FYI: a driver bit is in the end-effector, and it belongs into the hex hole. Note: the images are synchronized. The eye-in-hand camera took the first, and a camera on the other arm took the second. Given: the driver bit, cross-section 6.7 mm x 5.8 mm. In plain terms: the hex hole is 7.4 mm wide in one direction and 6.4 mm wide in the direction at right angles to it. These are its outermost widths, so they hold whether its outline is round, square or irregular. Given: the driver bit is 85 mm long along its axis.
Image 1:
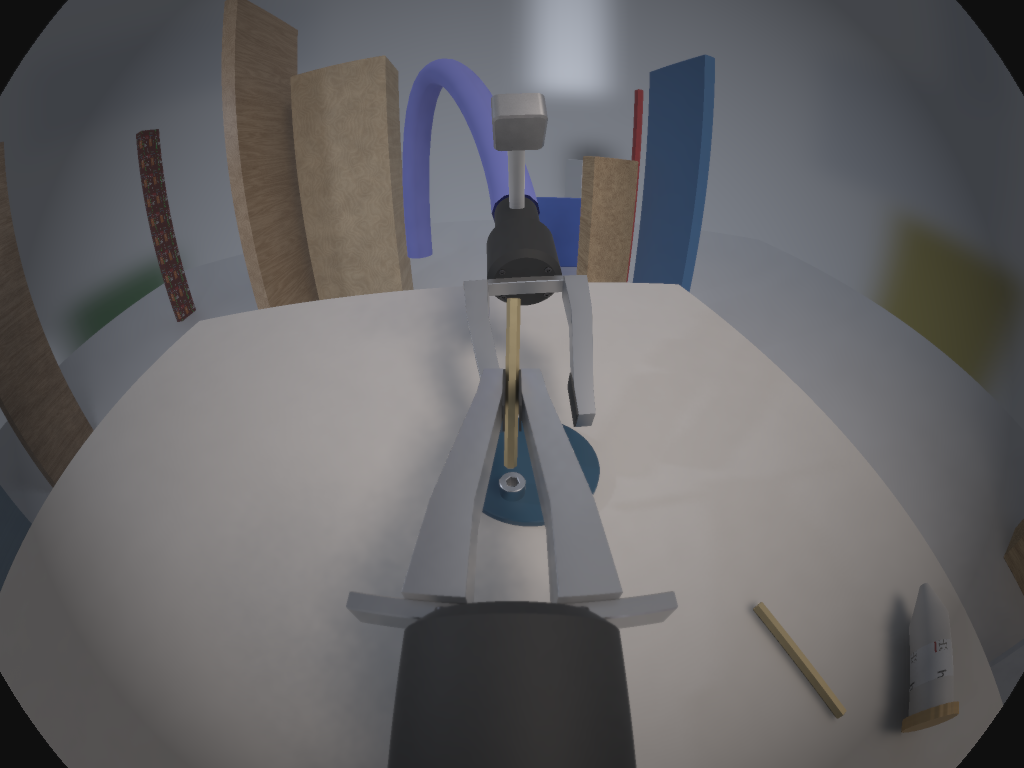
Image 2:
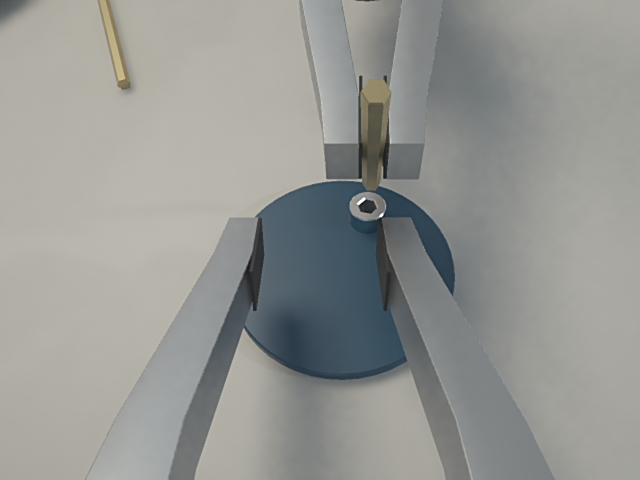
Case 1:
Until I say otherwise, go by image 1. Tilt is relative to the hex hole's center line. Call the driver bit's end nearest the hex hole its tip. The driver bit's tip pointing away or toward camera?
toward
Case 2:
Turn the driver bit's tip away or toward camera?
away
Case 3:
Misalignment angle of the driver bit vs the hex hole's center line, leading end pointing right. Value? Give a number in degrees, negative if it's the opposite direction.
-1
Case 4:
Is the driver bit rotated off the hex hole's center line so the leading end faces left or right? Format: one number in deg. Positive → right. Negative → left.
-1
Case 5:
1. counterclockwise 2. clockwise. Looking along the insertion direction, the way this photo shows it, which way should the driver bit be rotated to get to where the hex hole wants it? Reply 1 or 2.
2
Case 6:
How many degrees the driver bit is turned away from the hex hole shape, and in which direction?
13° counterclockwise
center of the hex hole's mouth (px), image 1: [512, 481]
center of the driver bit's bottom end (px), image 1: [510, 466]
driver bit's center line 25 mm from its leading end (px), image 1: [511, 419]
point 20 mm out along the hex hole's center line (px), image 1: [512, 456]
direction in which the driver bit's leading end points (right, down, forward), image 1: [-0.02, 0.99, 0.16]
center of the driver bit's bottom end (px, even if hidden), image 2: [371, 182]
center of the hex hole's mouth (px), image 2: [367, 205]
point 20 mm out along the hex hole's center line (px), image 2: [369, 171]
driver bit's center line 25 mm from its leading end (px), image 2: [372, 164]
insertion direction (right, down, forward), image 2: [0.05, 0.55, 0.83]
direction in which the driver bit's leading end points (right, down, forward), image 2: [0.08, 0.13, 0.99]
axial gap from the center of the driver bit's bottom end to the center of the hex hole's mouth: 13.0 mm
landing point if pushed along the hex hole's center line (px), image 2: [370, 204]
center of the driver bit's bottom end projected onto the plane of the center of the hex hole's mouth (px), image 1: [510, 482]
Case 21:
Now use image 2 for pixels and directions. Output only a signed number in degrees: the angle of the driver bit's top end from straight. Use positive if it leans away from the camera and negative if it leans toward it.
-26
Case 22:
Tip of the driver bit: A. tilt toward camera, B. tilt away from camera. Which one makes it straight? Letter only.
A
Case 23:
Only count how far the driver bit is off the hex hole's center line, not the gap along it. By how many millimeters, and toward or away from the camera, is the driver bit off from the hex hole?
0.8 mm away from the camera.
